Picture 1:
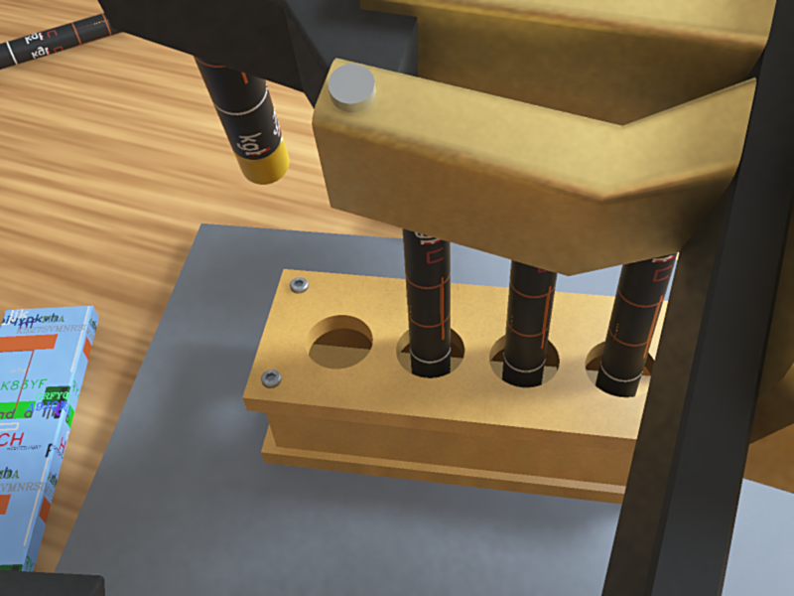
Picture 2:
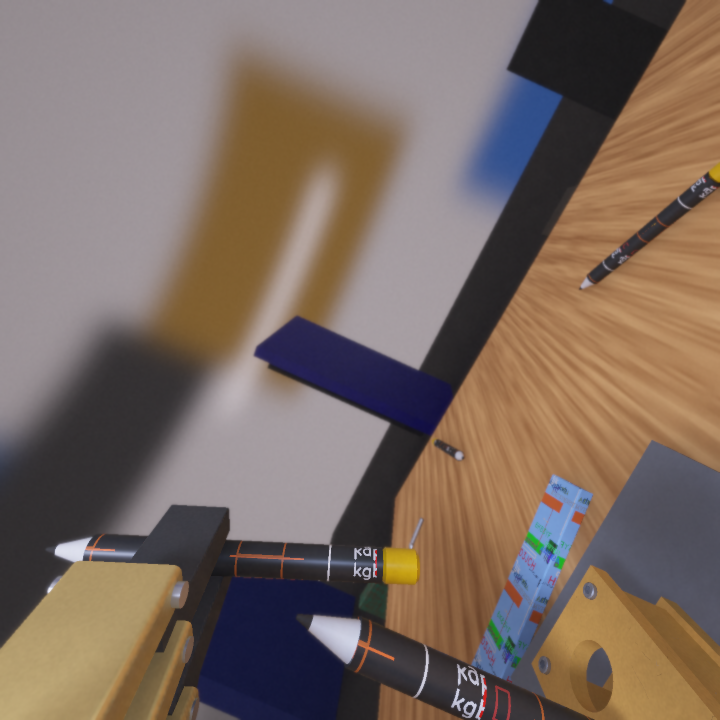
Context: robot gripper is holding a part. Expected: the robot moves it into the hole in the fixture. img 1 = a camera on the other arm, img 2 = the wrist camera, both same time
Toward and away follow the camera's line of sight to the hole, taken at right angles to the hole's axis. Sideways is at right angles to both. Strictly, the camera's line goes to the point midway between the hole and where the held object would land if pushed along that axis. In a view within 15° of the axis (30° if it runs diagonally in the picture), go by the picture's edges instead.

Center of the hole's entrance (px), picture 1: [339, 341]
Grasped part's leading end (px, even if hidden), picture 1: [265, 165]
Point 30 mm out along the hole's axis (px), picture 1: [324, 255]
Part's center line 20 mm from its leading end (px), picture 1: [245, 109]
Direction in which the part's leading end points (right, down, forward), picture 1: [0.03, 0.33, 0.94]
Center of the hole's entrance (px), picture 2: [590, 674]
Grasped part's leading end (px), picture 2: [417, 566]
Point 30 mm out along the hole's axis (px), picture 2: [491, 630]
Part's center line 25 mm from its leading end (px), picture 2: [333, 562]
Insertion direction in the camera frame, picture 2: [0.91, 0.41, 0.01]
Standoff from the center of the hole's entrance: 0.0524 m
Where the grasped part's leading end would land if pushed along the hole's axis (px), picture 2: [576, 637]
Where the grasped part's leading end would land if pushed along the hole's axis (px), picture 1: [301, 329]
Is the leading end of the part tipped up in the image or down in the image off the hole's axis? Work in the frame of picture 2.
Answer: Up
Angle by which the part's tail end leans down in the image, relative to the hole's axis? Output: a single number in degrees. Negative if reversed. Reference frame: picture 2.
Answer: +19
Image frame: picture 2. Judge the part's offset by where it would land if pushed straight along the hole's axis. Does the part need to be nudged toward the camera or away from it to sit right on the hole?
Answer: Toward it
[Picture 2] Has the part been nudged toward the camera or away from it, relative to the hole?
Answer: Away from it
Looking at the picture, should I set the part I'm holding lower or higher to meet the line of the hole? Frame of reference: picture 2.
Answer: lower
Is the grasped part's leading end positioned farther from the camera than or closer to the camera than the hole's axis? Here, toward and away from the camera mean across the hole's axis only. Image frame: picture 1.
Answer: Farther
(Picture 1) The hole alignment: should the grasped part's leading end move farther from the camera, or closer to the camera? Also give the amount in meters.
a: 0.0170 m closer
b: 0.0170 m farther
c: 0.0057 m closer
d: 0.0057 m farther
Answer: c
